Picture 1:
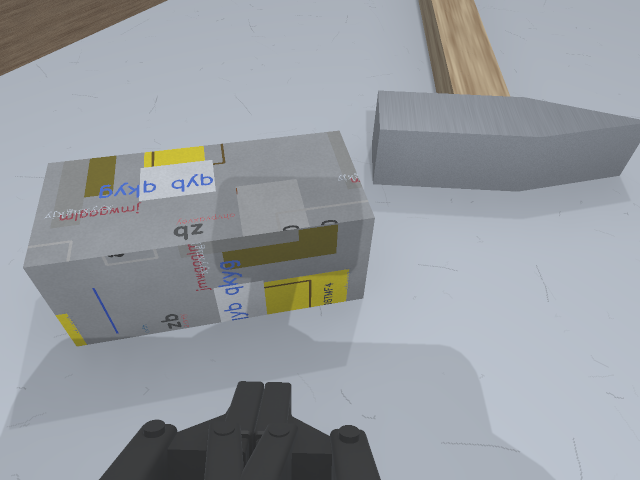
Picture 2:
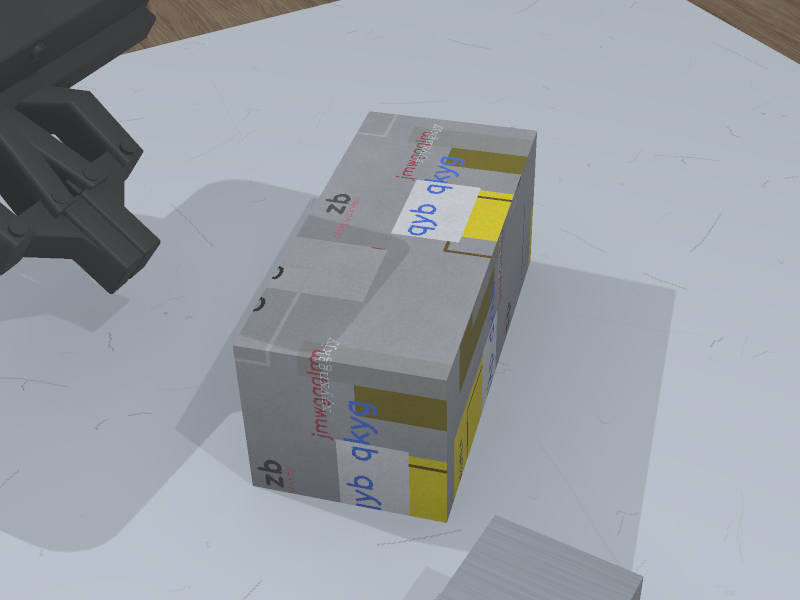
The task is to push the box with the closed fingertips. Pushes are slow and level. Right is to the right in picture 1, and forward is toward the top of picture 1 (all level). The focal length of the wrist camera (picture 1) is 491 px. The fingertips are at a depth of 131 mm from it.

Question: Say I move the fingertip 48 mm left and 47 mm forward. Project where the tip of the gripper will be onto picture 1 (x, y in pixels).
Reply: (128, 265)

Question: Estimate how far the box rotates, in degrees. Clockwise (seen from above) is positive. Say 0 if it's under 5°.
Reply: 16

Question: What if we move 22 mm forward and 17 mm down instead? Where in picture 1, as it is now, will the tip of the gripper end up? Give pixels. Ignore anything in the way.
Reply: (273, 359)
